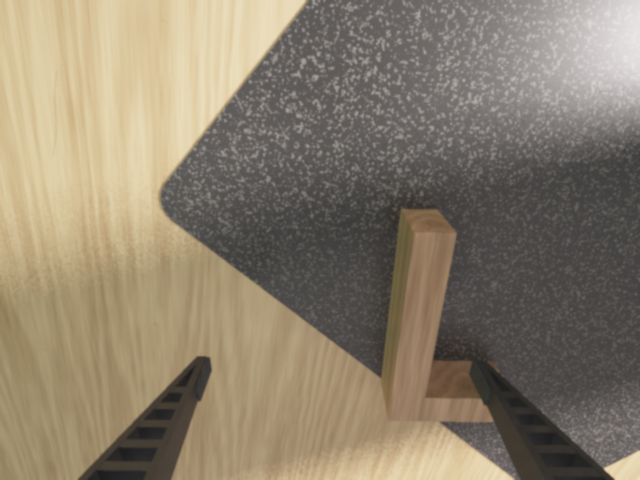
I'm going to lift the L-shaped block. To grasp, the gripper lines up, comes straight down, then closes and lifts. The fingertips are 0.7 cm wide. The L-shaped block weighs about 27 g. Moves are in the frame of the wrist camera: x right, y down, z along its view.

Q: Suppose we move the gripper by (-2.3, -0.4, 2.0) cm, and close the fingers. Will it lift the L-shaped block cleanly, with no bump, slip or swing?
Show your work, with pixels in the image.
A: Open fingertips: (174, 338) and (401, 342)
Their height above the table: 0.9 cm
Way in: a finger hits the L-shaped block at (408, 370).
Answer: No

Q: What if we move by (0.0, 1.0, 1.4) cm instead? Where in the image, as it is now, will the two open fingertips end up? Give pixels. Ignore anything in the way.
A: (221, 374) and (456, 378)

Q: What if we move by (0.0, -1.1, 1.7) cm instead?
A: (222, 325) and (454, 328)
